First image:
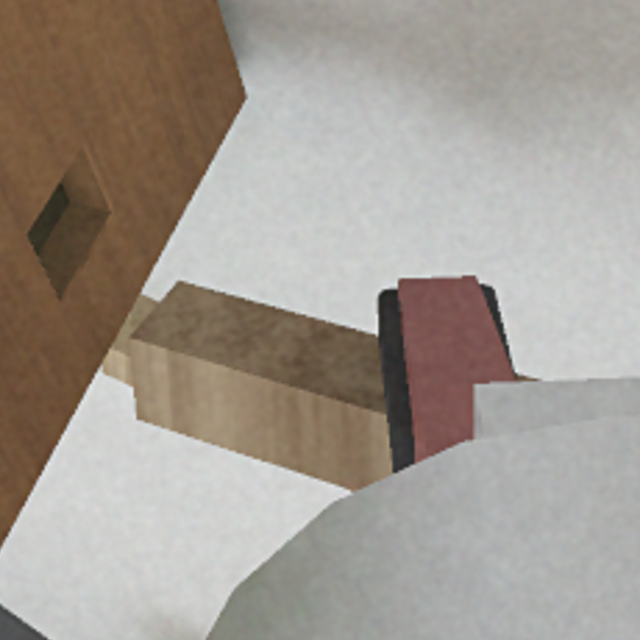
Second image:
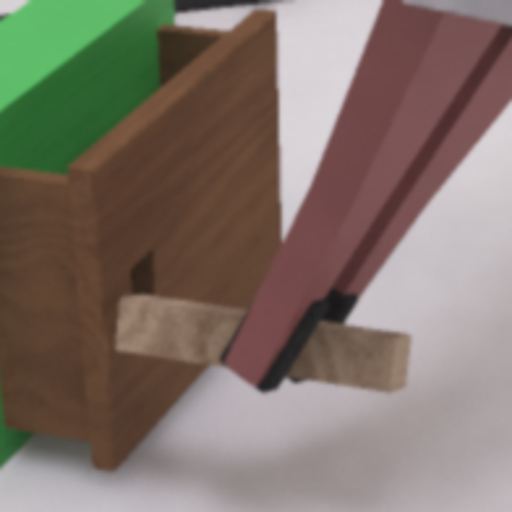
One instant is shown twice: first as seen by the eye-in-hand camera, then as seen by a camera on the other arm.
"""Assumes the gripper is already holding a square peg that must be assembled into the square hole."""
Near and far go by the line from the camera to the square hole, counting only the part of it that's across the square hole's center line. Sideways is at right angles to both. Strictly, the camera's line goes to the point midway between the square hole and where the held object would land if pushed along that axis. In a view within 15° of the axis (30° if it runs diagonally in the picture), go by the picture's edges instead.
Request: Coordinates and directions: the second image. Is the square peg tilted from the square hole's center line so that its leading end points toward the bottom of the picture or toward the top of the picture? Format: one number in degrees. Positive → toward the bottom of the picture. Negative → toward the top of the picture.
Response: 0
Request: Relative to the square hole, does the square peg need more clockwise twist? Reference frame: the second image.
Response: No.
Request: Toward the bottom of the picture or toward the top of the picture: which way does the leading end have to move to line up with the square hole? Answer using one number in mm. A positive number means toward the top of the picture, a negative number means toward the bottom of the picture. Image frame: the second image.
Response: +5.9
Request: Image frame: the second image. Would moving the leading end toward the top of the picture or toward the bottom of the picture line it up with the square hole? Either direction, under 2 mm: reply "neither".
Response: Up
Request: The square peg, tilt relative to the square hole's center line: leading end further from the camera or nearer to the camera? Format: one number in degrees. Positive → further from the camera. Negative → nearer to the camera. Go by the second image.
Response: 0
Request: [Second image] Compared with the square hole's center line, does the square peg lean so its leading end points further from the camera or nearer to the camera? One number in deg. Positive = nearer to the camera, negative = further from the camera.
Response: 0
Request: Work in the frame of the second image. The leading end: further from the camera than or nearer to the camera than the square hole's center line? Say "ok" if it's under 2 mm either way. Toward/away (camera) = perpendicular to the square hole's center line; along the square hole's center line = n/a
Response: Nearer
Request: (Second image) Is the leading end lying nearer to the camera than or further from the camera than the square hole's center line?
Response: Nearer
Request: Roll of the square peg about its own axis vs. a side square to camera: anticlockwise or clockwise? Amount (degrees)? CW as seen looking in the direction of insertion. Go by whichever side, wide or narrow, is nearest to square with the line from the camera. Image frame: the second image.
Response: Anticlockwise, 8°
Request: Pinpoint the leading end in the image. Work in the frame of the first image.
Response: (157, 348)
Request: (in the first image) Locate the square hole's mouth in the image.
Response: (73, 223)
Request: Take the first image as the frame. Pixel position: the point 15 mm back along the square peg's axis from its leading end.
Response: (327, 399)
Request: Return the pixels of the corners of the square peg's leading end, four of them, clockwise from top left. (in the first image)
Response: (178, 280), (184, 358), (136, 419), (128, 337)
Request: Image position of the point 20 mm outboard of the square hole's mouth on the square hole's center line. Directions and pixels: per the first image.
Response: (310, 286)
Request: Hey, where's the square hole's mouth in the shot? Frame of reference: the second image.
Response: (144, 284)
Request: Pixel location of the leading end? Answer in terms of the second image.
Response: (128, 322)
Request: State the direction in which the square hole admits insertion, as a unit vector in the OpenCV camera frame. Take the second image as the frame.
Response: [-0.92, -0.20, 0.33]
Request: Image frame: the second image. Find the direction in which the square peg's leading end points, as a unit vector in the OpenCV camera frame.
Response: [-0.92, -0.20, 0.33]
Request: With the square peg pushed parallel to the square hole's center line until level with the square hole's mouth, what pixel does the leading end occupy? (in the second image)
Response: (105, 318)
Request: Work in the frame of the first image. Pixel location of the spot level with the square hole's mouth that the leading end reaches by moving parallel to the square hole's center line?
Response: (117, 336)
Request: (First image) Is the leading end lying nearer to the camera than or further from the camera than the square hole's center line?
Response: Further
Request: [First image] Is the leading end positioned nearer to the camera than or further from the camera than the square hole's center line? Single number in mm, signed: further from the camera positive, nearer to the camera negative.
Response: +12.1
